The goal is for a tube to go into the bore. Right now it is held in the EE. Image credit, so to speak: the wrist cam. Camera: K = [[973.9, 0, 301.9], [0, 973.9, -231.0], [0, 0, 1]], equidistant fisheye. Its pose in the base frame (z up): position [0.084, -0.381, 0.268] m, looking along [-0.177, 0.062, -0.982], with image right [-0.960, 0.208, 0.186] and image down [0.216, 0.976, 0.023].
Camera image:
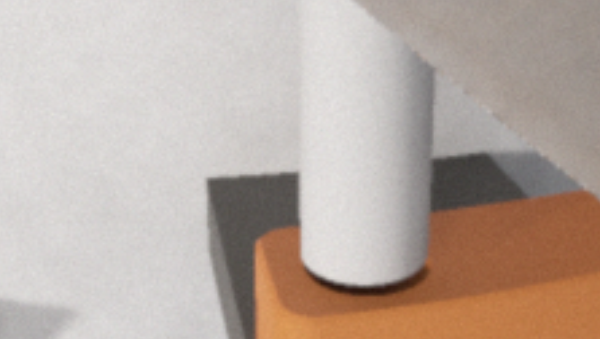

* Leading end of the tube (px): (364, 251)
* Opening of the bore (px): (367, 263)
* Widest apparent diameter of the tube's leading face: 126 px
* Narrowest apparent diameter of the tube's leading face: 62 px
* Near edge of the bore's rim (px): (366, 296)
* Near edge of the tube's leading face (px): (363, 284)
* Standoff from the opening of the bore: 3.2 mm
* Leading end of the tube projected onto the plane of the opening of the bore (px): (364, 265)
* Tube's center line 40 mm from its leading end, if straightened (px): (367, 60)

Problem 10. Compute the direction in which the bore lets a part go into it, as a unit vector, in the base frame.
[0.21, 0.98, 0.00]

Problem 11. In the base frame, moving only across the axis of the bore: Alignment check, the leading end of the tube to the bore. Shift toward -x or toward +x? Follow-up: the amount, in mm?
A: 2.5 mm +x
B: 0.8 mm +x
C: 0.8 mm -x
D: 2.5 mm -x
C

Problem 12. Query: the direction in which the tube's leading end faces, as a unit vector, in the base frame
[0.20, 0.98, -0.01]

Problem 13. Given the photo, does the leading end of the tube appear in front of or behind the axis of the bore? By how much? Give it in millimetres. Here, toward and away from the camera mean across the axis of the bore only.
In front, 0.8 mm

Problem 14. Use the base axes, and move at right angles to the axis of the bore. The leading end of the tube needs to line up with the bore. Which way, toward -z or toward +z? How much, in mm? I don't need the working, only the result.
-z, 0.6 mm
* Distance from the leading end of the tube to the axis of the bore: 1.0 mm
